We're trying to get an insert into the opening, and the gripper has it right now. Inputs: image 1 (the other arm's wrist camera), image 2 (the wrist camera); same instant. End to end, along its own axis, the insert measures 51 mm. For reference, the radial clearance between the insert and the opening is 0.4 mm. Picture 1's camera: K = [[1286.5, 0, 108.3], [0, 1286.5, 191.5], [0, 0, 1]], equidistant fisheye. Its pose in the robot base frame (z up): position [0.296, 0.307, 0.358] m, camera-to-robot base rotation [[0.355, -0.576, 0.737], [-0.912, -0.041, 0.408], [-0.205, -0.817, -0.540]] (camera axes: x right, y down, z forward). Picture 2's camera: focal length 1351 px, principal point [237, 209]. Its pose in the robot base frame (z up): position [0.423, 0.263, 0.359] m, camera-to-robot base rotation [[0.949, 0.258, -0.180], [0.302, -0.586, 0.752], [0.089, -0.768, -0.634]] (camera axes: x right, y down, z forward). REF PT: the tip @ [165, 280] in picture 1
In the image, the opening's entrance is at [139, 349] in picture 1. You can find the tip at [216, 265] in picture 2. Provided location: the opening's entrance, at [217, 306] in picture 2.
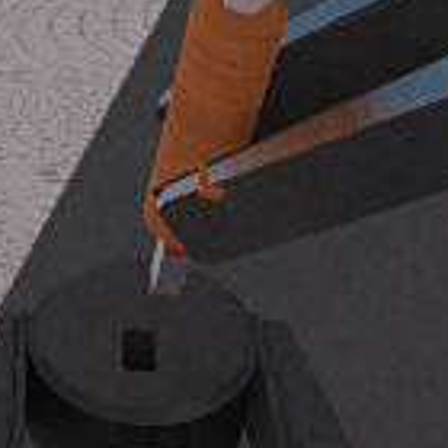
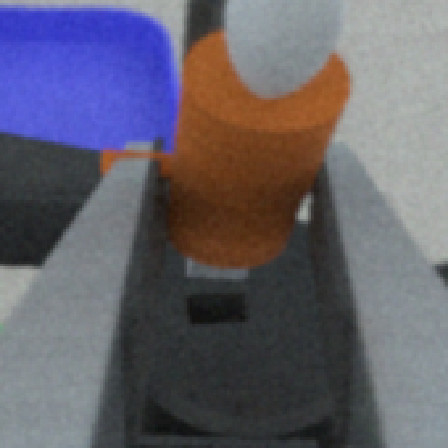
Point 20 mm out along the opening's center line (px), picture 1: [152, 220]
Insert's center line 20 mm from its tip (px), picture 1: [207, 128]
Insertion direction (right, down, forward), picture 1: [-0.05, 0.77, 0.63]
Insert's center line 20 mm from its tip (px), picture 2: [243, 167]
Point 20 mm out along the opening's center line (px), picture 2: [215, 196]
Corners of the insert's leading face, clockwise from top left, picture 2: [188, 249], [245, 253], [245, 280], [187, 277]
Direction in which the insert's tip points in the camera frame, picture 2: [-0.13, 0.45, 0.88]
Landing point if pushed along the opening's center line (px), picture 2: [217, 323]
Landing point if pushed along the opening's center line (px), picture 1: [157, 350]

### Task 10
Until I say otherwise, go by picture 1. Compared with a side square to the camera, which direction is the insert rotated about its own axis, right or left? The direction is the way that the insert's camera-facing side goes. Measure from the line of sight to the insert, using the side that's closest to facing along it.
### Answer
Right

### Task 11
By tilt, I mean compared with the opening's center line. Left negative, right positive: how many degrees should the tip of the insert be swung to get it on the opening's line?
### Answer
8°

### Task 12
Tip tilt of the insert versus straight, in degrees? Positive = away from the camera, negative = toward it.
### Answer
-8°
